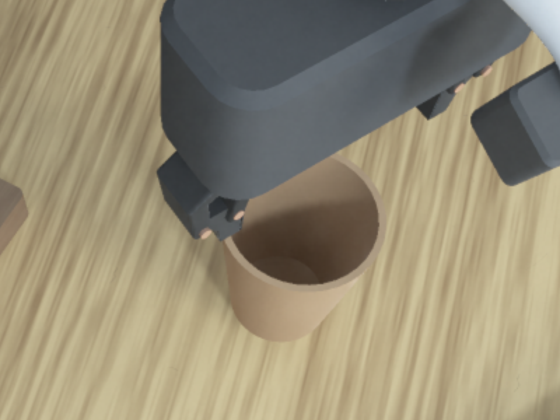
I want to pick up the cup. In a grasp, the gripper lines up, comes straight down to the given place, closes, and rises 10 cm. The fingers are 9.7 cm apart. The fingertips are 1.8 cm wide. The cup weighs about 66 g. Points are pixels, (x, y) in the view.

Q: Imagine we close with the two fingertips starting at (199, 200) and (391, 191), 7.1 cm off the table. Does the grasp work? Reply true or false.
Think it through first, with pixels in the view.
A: Way in: clear.
The fingers overlap it by 1.8 cm from their tips.
Width at the pads: 7.2 cm
Once gripped, the pads press on it about 20° from head-on.
Weight: about 66 g
Center of mass: (289, 262), 2.3 cm horizontally from the middle of where it's gripped
The pads can hold that.
Answer: true
